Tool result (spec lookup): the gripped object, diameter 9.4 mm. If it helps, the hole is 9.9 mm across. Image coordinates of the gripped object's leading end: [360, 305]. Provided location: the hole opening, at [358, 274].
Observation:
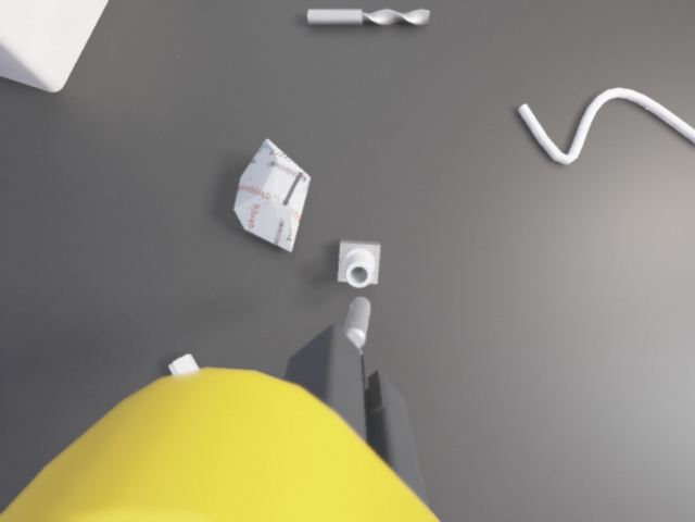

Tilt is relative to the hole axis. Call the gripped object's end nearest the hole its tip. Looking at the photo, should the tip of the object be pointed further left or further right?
It should be pointed further left.

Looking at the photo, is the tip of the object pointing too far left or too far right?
It's pointing too far right.

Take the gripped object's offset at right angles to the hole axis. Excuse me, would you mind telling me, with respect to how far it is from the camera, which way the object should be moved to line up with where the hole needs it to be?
Nearer the camera

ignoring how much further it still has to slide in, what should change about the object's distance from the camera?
make it closer
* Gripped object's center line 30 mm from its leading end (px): [354, 333]
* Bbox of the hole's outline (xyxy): [349, 266, 368, 283]
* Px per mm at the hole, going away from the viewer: 1.8
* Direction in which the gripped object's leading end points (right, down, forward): [0.11, -0.28, 0.95]
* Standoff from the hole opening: 37.5 mm
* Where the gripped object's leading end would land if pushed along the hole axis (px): [360, 281]
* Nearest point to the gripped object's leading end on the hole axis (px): [359, 298]
